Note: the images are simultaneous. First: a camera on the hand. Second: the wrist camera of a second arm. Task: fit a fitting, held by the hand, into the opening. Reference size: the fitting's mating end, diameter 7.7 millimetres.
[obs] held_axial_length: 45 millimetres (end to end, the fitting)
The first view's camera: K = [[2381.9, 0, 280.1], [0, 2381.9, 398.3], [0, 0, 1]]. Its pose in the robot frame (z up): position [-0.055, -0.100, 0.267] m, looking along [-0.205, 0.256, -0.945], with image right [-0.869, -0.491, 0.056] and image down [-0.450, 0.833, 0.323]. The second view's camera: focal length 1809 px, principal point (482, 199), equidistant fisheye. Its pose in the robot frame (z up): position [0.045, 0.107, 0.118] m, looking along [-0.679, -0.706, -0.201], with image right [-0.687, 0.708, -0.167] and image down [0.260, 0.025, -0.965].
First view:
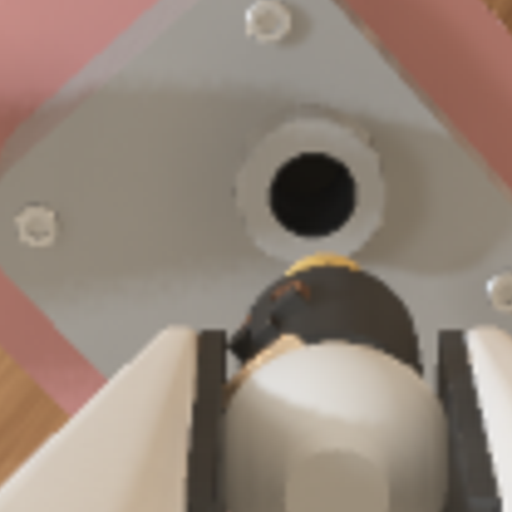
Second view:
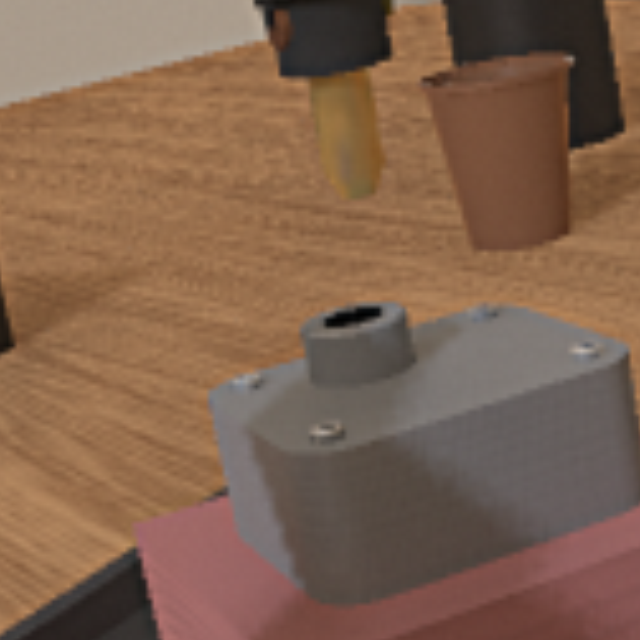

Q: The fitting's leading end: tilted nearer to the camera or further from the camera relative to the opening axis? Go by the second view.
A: Further

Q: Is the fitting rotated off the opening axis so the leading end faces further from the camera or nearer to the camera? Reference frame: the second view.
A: Further

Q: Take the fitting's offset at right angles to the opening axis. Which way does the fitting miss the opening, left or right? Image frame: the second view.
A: right

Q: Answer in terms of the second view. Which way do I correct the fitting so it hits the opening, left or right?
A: left

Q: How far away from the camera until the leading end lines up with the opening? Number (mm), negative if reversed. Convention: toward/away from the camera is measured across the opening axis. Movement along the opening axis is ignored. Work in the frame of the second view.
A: 1
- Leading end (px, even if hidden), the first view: (324, 285)
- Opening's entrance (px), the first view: (313, 195)
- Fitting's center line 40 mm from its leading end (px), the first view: (335, 467)
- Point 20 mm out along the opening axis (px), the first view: (330, 255)
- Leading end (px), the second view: (359, 193)
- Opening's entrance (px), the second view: (352, 317)
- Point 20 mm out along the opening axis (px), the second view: (322, 159)
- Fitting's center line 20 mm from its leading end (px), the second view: (331, 32)
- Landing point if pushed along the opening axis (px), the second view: (381, 314)
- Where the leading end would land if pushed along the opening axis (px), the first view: (312, 238)

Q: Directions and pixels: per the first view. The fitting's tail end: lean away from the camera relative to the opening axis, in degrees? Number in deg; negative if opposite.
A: 1

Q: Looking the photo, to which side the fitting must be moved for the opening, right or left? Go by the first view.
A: Right

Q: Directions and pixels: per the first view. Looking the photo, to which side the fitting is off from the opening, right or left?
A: Left
